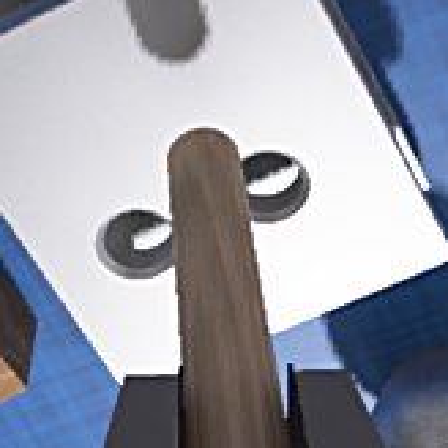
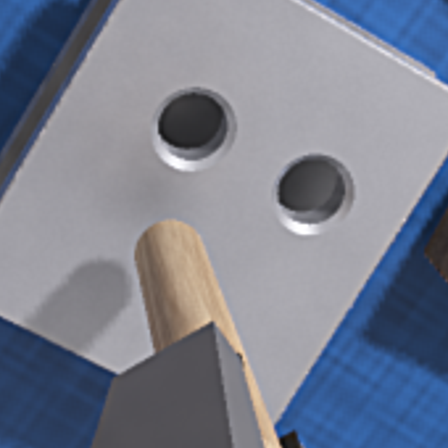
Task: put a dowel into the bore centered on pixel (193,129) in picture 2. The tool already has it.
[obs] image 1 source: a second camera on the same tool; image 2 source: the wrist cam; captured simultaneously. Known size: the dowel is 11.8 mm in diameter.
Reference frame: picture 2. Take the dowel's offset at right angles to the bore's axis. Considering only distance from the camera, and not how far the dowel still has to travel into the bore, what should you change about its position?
Move it closer to the camera
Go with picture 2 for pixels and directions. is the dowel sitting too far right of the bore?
no
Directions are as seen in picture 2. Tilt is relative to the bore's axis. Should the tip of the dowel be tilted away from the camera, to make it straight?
No
